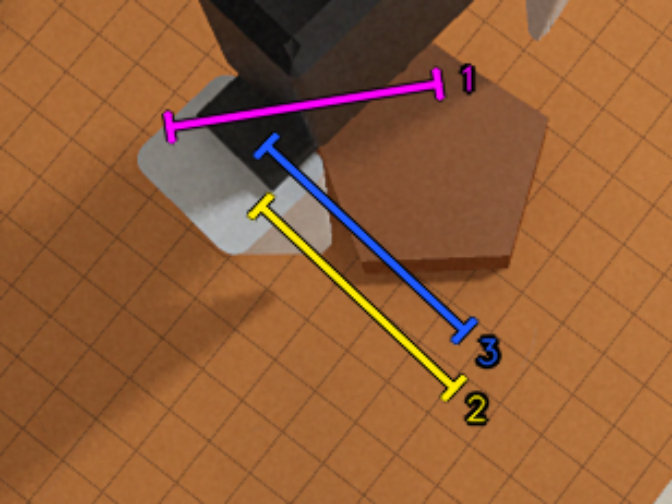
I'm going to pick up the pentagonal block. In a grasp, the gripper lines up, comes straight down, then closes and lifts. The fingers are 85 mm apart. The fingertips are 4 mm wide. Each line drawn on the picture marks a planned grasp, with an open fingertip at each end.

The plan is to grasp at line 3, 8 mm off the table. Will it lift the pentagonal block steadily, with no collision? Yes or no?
No
